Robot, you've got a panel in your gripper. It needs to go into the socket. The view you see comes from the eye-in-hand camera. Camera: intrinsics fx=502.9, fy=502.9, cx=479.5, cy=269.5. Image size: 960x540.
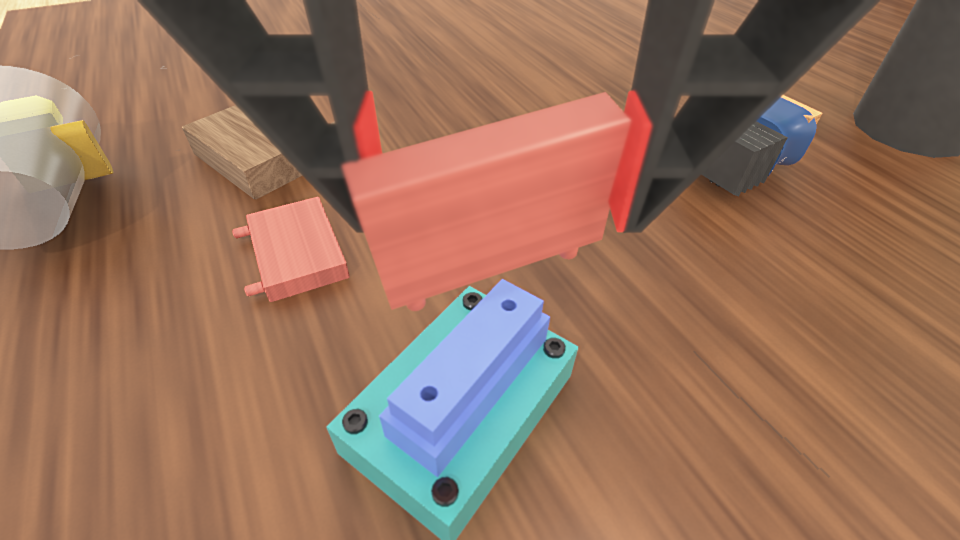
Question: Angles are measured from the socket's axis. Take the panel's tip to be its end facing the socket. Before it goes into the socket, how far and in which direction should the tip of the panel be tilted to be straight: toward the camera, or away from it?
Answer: 8° toward the camera
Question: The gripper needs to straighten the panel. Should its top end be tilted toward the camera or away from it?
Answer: away
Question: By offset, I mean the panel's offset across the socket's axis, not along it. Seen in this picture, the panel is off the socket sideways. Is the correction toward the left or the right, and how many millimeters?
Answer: Toward the left, 4.7 mm
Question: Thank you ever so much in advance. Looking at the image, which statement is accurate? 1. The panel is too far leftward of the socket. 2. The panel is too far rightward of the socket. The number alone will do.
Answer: 2
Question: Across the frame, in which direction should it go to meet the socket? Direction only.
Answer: left
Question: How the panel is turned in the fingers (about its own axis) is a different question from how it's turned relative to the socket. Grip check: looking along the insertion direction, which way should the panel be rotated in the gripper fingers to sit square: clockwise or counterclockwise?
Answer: Clockwise
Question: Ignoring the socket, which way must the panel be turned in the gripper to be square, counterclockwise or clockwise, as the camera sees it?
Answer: It must be turned clockwise in the gripper.
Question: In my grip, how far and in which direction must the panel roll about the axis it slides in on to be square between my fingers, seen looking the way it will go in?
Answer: 21° clockwise
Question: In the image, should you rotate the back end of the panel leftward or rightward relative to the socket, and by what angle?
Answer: Rightward, 3°
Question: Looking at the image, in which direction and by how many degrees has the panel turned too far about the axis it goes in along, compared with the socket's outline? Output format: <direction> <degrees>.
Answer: clockwise 33
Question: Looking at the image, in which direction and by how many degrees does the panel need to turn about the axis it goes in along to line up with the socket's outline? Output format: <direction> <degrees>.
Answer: counterclockwise 33
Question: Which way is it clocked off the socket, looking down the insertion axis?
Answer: Clockwise
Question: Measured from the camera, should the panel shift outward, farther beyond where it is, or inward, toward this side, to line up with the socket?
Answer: Outward
